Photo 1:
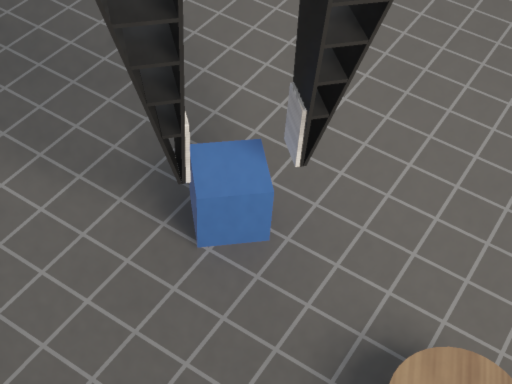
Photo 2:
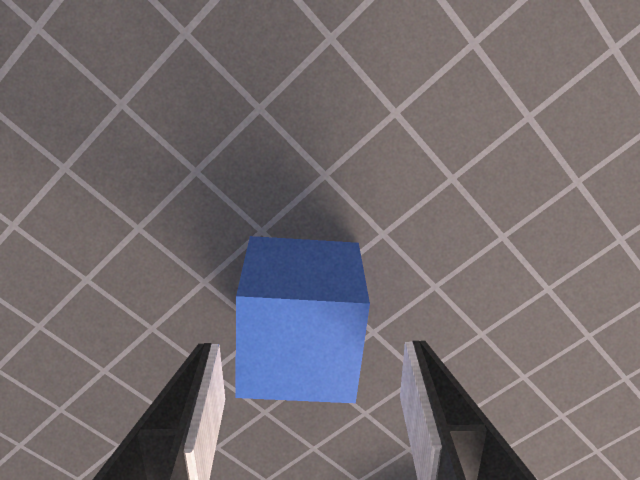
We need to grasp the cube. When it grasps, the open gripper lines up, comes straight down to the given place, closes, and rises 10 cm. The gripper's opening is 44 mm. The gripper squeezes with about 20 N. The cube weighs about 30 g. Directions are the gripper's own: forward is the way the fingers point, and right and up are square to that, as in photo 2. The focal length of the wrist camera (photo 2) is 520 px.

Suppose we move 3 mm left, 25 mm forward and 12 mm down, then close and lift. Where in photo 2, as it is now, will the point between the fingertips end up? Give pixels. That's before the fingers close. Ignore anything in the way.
(303, 345)

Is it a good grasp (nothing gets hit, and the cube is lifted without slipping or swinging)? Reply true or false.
true

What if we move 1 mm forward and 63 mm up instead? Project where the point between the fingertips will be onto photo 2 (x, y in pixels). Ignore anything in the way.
(310, 112)

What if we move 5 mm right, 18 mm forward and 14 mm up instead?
(332, 282)

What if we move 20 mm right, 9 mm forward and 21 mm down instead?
(385, 405)

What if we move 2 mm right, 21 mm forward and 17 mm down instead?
(320, 367)

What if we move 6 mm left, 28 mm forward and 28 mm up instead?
(290, 220)
